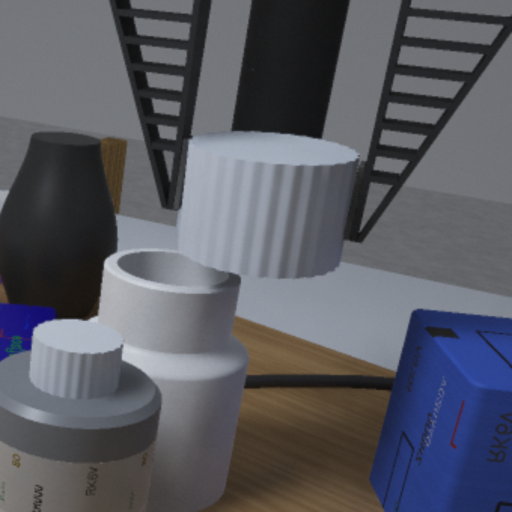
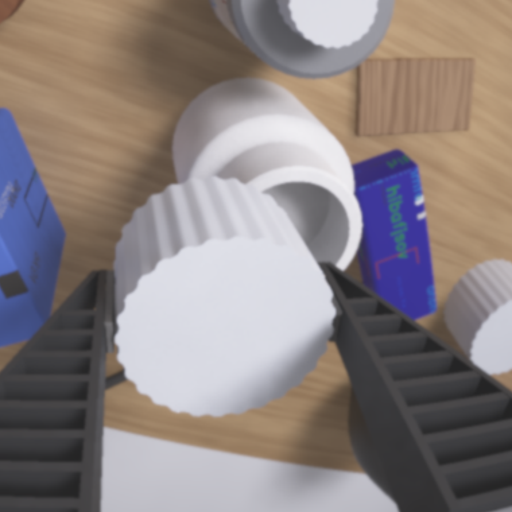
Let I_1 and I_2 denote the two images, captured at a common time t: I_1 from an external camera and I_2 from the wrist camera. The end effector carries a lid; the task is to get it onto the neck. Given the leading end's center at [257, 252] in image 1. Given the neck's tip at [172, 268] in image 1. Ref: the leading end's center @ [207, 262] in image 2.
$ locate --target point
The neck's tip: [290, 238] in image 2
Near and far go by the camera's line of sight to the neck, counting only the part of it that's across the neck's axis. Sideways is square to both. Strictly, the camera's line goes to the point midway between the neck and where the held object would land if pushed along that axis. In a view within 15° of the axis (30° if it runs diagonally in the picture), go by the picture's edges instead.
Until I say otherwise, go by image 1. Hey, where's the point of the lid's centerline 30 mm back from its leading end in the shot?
[273, 147]
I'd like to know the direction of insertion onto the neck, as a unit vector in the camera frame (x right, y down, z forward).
[-0.08, 0.92, 0.39]
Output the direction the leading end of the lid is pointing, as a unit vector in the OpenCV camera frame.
[-0.04, 0.91, 0.41]
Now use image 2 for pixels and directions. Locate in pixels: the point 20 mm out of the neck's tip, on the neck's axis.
[311, 280]
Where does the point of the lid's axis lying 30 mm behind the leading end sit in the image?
[228, 336]
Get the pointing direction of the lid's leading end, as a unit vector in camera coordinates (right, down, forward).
[-0.04, -0.44, 0.89]
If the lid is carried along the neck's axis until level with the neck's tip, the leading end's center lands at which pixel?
[202, 244]
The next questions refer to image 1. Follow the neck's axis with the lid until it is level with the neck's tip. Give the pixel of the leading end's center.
[251, 282]
